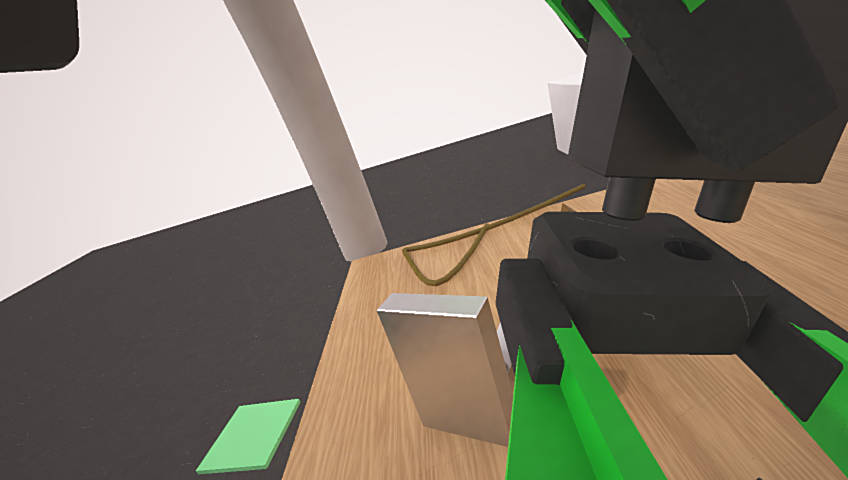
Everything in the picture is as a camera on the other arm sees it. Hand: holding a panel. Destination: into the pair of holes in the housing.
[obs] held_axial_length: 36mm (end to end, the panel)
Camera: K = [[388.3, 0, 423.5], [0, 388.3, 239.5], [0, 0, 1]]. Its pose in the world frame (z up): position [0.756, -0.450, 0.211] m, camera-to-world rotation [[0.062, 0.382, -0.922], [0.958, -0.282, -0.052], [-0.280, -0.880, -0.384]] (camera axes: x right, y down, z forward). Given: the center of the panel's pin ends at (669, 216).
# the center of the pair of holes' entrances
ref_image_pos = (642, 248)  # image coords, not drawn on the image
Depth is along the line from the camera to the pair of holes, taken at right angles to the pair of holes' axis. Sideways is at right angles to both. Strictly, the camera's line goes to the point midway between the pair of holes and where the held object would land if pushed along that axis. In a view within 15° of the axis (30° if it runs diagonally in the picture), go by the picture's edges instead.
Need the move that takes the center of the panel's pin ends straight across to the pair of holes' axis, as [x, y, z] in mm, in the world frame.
[-1.6, -2.3, 0.8]
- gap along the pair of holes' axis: 7.9 mm

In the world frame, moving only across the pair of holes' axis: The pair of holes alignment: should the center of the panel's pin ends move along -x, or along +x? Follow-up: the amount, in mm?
-x, 1.6 mm

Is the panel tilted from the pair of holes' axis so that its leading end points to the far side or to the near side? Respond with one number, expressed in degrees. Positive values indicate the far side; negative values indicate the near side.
-5

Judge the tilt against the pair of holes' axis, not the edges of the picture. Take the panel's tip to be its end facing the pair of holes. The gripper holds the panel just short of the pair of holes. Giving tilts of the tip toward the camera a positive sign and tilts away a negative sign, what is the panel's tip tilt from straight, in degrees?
+5°

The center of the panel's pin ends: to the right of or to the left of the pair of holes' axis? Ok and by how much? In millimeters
right, 2.9 mm

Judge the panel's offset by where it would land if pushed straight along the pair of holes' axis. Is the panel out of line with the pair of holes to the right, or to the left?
right
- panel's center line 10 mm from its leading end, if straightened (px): (686, 166)

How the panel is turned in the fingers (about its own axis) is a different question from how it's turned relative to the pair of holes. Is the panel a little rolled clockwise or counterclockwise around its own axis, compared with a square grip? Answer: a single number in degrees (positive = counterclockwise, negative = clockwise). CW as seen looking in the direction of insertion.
9

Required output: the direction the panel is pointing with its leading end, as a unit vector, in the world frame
[0.00, -0.32, -0.95]

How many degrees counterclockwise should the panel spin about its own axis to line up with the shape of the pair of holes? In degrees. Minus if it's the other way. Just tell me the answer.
-3

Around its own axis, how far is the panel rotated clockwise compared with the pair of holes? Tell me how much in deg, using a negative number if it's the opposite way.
-3
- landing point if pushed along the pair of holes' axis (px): (658, 251)

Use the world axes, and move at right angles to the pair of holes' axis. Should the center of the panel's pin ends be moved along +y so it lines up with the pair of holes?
no
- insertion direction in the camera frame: [-0.01, 0.89, 0.46]

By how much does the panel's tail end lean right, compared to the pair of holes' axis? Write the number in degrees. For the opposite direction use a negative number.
-1
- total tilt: 5 degrees
